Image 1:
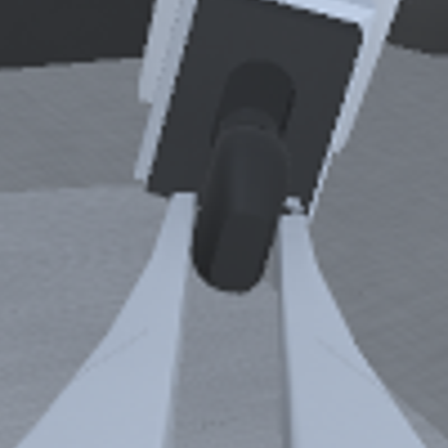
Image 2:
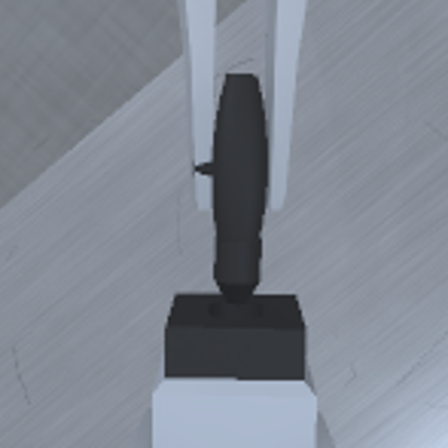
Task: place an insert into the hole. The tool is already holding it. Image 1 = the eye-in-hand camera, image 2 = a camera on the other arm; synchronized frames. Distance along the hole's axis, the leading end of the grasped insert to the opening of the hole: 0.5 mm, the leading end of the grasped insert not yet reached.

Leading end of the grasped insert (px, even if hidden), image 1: (242, 150)
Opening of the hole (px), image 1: (252, 116)
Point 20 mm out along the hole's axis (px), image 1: (252, 178)
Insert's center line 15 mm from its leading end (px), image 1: (240, 199)
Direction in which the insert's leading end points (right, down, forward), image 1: [0.02, -0.32, 0.95]
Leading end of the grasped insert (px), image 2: (236, 300)
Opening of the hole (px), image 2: (236, 309)
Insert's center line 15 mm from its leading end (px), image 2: (239, 185)
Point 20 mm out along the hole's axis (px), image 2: (239, 150)
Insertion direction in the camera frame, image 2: [-0.03, 0.96, 0.27]
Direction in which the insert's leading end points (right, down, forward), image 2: [-0.03, 0.96, 0.27]
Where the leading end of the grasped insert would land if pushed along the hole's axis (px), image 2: (236, 304)
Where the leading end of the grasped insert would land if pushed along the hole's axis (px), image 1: (242, 148)
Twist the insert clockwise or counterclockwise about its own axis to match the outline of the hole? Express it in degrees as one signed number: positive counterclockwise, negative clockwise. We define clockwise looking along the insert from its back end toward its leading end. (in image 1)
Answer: 0
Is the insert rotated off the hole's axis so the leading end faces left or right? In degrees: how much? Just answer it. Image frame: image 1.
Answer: 0 degrees
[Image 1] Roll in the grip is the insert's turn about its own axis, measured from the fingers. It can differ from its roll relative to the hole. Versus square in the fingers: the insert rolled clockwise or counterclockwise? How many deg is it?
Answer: Clockwise, 13 degrees
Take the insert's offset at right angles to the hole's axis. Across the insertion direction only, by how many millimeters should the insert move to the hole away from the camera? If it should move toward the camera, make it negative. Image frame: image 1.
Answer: -3.5 mm
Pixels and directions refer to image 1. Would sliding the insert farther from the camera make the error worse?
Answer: Yes
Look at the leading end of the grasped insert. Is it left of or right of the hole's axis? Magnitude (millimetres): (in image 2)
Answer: Right, 0.1 mm
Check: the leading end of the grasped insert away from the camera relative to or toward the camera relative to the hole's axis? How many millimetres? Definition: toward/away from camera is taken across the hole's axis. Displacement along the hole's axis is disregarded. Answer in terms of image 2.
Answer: Away, 3.6 mm
